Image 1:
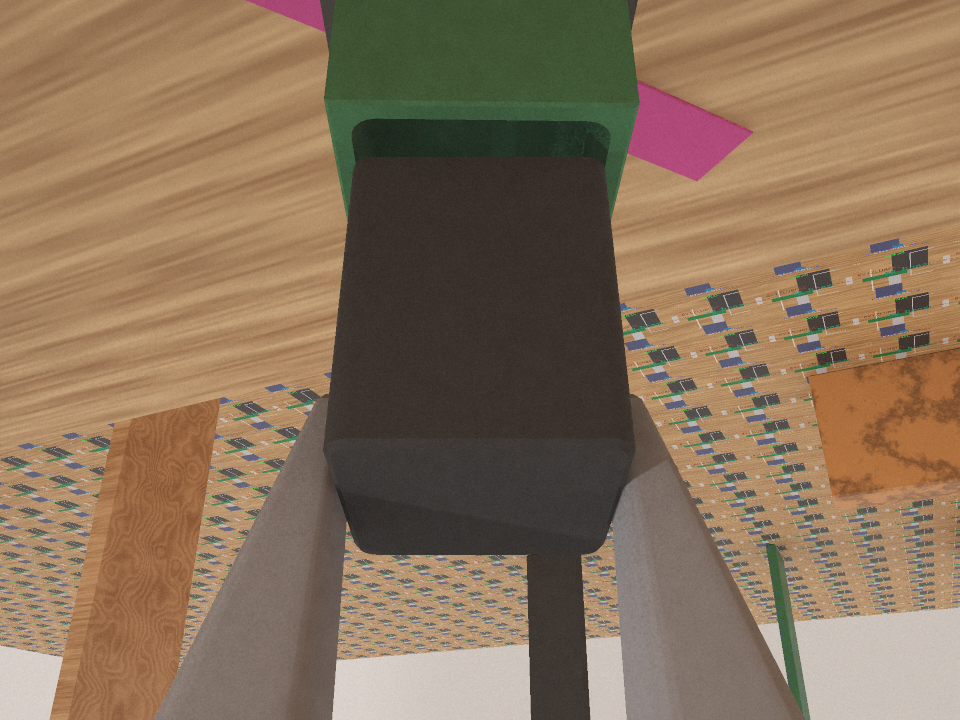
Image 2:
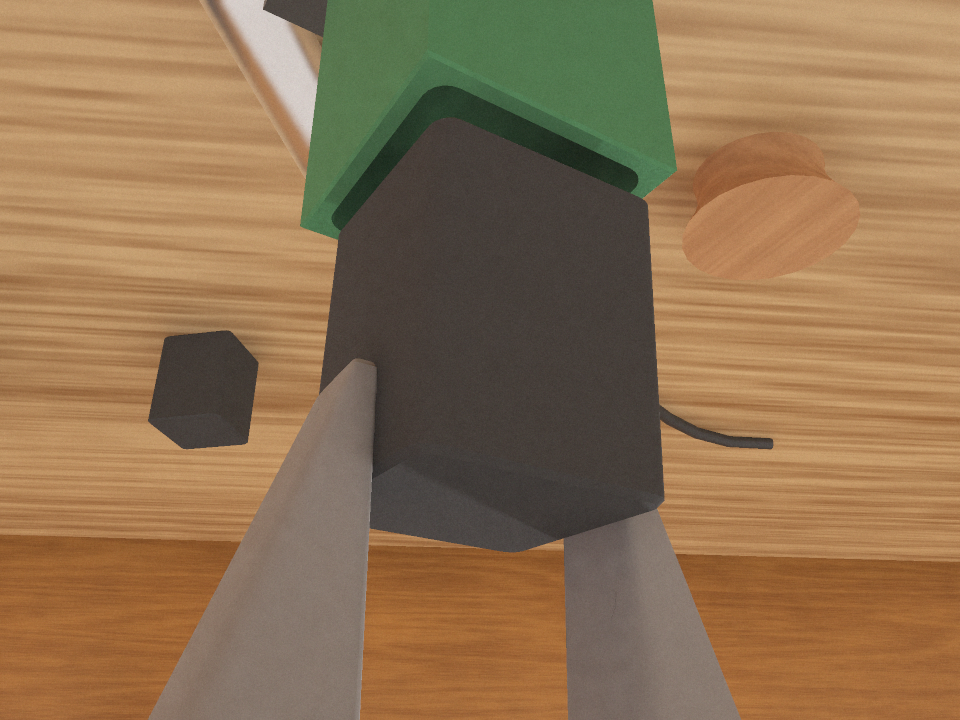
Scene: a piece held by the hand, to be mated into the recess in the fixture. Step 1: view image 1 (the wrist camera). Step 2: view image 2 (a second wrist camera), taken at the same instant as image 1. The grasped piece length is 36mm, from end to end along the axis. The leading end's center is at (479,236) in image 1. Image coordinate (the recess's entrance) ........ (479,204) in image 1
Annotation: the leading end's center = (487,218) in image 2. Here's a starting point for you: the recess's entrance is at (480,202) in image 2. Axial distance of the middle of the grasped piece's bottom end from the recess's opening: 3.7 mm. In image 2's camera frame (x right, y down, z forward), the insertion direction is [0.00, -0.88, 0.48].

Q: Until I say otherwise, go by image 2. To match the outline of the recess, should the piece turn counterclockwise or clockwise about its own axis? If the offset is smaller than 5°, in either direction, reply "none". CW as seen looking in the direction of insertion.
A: none

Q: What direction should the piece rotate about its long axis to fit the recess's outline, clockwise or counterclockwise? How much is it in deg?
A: 1° clockwise

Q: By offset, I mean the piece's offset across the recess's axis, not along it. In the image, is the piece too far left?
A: No

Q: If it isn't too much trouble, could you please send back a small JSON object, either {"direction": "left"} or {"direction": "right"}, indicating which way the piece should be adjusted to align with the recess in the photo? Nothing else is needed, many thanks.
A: {"direction": "left"}

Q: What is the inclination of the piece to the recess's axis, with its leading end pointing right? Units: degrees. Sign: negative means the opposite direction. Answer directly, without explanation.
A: 2

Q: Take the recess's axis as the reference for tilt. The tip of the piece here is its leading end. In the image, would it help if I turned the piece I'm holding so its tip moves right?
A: No

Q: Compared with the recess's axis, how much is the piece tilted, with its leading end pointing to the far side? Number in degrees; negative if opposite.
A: -3

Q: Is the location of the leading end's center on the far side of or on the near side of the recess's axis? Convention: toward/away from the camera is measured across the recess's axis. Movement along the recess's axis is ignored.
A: near side
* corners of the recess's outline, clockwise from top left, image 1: (348,118), (614,121), (582,271), (372,269)
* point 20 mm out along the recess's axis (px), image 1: (479,344)
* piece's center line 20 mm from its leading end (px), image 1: (479,374)
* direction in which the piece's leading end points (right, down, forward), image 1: [0.00, -0.84, 0.54]
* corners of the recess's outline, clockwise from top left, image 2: (436,77), (649,177), (511,291), (323,225)
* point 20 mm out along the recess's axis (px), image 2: (480,341)
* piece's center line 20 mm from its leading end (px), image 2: (482,369)
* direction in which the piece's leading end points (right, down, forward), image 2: [0.04, -0.90, 0.42]
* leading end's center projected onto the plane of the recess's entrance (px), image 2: (487,194)
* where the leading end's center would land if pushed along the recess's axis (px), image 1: (479,212)
